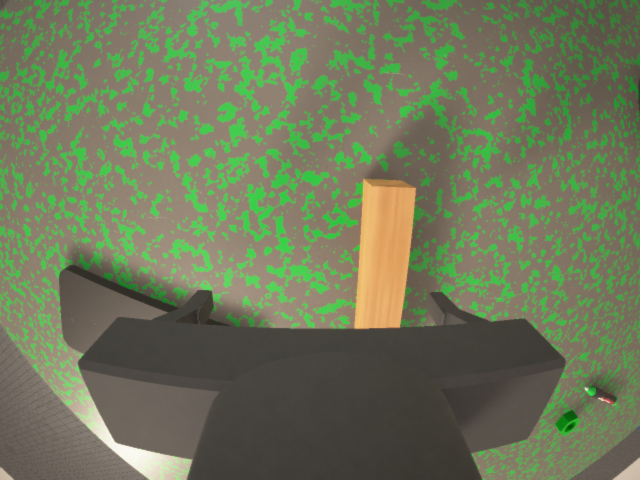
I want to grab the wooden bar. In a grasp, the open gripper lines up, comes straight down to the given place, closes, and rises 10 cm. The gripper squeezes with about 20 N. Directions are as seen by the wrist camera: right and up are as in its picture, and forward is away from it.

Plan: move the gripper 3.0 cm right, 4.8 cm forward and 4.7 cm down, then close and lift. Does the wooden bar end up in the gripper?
Yes.

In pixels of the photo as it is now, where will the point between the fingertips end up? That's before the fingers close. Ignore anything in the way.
[366, 356]

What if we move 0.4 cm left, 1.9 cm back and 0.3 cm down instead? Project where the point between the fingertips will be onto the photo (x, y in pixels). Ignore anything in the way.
[312, 316]
